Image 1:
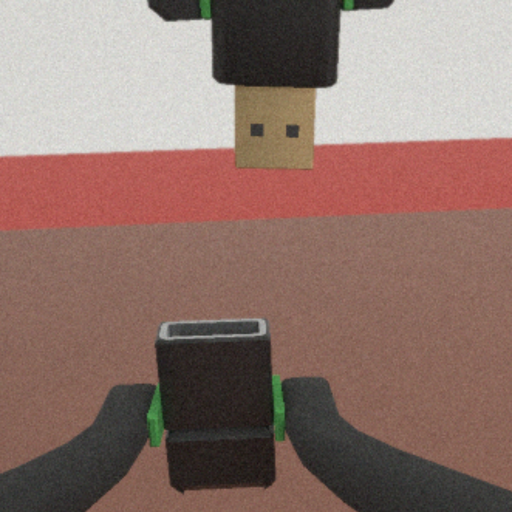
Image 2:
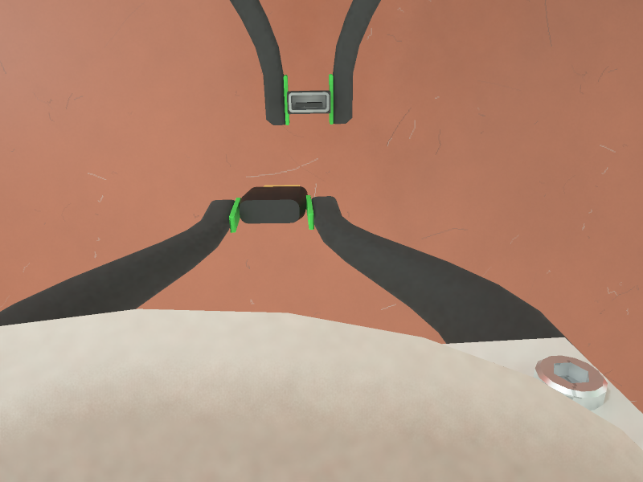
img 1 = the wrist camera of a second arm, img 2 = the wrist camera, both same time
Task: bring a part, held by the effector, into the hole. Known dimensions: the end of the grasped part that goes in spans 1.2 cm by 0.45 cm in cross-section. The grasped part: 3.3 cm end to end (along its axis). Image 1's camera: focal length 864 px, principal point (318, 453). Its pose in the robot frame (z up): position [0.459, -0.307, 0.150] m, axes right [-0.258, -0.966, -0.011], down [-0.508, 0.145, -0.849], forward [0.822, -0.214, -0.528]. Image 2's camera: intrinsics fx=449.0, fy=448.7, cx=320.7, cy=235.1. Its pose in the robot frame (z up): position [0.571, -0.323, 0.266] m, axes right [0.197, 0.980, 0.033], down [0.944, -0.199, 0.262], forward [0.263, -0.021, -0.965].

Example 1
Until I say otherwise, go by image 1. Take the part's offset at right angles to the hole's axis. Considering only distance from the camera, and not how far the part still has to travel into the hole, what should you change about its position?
Move it closer to the camera
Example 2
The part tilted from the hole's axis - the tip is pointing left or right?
left
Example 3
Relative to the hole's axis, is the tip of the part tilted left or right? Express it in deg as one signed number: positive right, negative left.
-3
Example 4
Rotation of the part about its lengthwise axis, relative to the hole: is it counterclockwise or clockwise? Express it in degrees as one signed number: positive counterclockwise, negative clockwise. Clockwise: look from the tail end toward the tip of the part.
0
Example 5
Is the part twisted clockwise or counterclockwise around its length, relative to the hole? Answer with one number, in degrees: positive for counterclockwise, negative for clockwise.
0
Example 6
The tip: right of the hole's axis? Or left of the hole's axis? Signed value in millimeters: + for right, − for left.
10
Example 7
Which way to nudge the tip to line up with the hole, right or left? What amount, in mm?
10 mm left
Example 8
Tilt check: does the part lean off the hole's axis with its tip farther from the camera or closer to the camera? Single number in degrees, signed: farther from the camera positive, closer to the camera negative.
3
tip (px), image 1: (273, 165)
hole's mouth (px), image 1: (213, 328)
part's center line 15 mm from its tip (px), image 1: (275, 60)
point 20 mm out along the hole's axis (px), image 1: (202, 176)
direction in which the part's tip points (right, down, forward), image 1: [-0.04, 0.85, 0.53]
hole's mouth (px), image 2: (308, 102)
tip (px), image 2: (282, 191)
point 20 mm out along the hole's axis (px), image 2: (309, 104)
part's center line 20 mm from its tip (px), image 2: (275, 202)
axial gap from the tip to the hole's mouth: 16 mm
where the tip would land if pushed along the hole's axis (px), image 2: (284, 182)
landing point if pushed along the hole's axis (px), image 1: (277, 265)
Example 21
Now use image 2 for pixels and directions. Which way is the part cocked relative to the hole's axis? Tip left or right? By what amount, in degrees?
3° right
